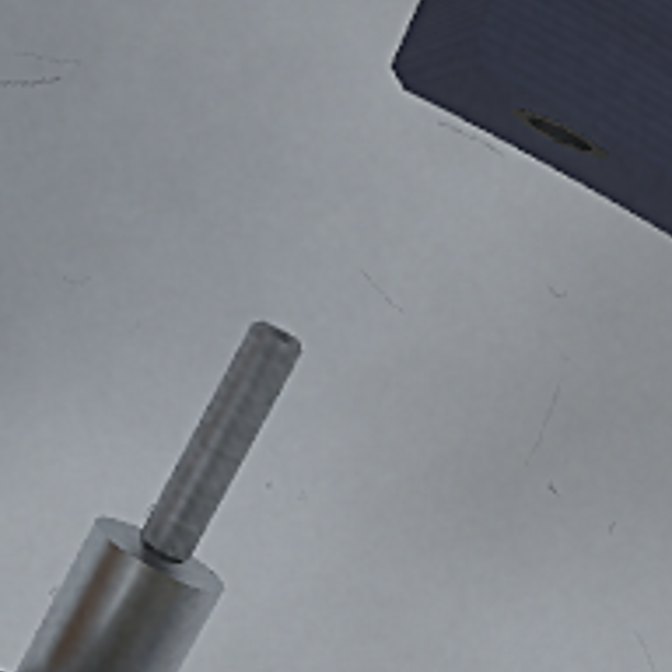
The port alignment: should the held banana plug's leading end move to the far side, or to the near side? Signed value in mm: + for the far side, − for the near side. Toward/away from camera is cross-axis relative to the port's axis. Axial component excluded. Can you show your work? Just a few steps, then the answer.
Leading end at [281, 329], port at [559, 133]
Gap along the axis ≈ 18.6 mm
Pushed straight in, it lands at [390, 88]
Its miss has a component of 32.3 px to the far side
Scale that way ≈ 2.56 px/mm
Offset = 32.3 / 2.56 = 12.6 mm
Final answer: -12.6
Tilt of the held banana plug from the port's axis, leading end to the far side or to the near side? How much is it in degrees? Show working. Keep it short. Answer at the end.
If it were straight, the held banana plug would be seen about 93° from end-on
It's seen about 91° from end-on
Its back end leans 93 - 91 = 2° to the near side, so its leading end points to the far side
Final answer: Far side, 2°
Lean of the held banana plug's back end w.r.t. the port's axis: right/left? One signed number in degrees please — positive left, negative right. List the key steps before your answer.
Leading end at [281, 329]
20 mm back along its center line: [147, 577]
If it were straight, that would be at [162, 583]
The difference has a component of 15.2 px left
At about 13.91 px/mm, that's 15.2 / 13.91 = 1.1 mm
Its back end leans asin(1.1 / 20) = 3° that way, so its leading end points right
Final answer: 3
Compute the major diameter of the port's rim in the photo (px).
72 px
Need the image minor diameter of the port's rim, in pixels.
13 px
